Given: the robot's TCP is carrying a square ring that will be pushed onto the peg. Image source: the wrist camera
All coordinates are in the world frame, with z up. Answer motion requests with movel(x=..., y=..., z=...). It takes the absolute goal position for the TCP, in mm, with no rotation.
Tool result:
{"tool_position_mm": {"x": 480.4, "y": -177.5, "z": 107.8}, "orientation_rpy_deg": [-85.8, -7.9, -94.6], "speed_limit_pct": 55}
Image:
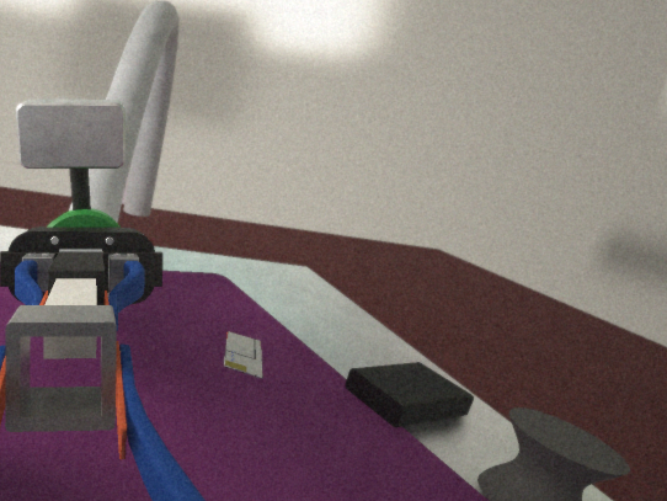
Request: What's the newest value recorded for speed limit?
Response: 55%
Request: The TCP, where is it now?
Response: {"x": 480.4, "y": -177.5, "z": 107.8}
